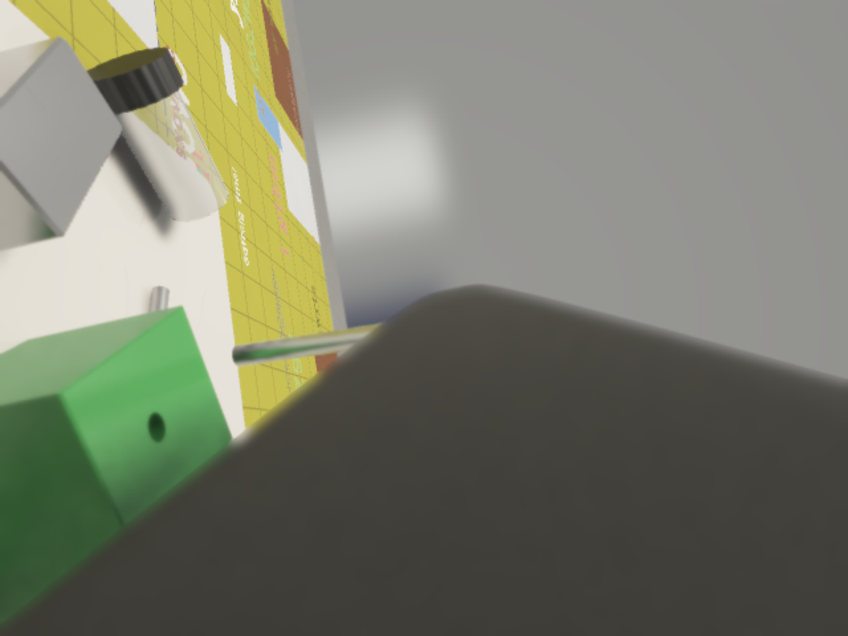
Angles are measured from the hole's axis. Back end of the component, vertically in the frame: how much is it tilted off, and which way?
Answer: 4°, down
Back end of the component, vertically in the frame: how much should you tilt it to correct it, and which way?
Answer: 4°, up
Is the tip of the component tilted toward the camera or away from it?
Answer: away
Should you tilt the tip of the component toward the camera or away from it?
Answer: toward
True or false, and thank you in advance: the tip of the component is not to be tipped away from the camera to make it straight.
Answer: True
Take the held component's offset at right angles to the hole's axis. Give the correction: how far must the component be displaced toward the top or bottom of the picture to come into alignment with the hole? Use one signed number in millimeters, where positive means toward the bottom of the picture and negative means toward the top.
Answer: +10.8 mm
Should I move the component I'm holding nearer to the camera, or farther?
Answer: I should move it nearer.
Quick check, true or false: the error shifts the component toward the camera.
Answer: False
